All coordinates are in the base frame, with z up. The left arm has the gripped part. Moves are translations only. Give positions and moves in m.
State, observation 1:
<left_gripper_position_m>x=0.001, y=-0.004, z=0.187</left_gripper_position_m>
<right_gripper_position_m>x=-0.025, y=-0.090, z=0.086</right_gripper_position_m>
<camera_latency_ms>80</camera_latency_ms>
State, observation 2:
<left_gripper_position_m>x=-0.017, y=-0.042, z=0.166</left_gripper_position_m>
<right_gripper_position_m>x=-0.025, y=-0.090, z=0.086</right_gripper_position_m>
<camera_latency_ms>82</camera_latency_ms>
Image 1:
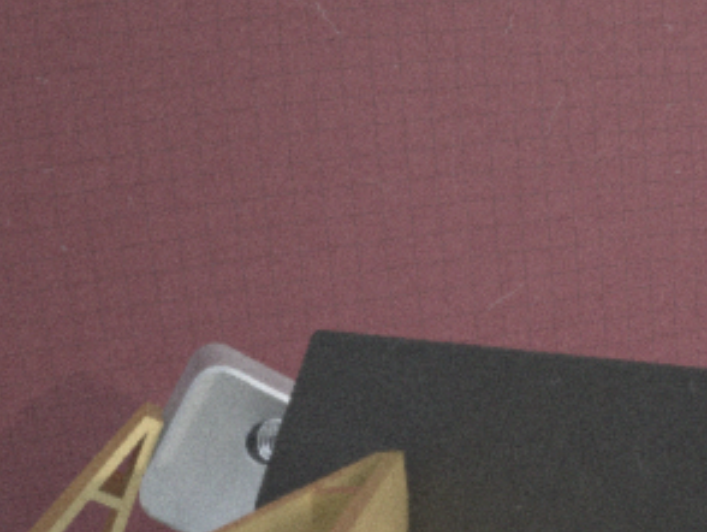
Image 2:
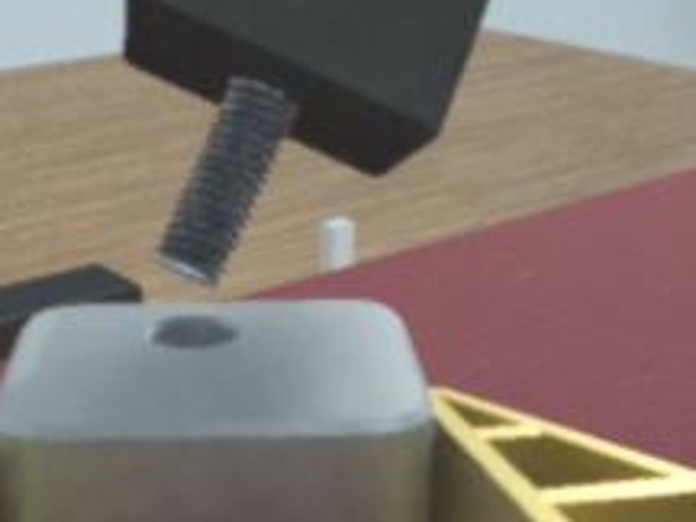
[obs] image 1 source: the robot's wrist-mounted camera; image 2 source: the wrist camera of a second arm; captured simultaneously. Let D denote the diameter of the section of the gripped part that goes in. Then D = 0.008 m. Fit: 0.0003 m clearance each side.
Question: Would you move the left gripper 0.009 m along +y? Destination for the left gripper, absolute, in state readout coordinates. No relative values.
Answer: x=-0.017, y=-0.033, z=0.166
